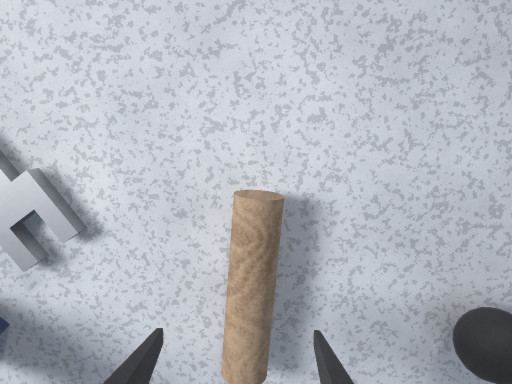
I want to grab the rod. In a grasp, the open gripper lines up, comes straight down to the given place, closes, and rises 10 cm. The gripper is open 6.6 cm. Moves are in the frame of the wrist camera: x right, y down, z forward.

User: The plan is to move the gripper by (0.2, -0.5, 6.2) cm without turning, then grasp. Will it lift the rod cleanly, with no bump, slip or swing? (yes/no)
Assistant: yes

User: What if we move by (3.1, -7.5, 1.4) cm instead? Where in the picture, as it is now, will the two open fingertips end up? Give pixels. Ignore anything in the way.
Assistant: (235, 167) and (374, 168)

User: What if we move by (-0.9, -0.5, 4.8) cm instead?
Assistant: (169, 292) and (284, 293)
